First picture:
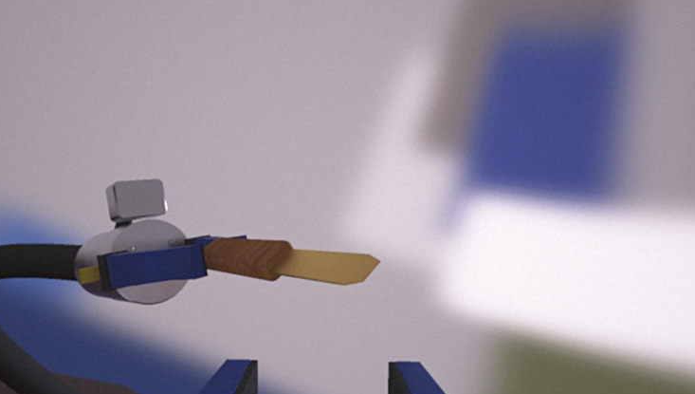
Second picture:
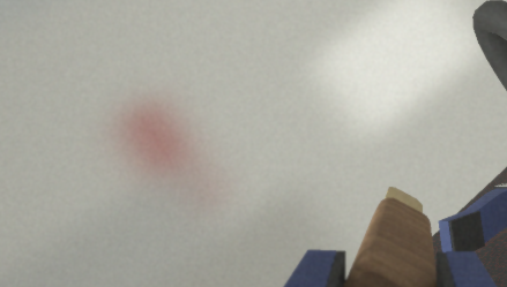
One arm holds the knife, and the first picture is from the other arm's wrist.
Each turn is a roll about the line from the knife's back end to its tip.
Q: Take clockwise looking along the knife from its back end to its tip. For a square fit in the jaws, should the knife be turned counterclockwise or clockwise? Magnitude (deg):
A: 27° counterclockwise

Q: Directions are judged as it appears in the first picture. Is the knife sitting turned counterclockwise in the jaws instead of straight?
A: Yes

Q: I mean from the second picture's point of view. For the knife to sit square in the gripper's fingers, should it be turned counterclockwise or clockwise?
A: Counterclockwise
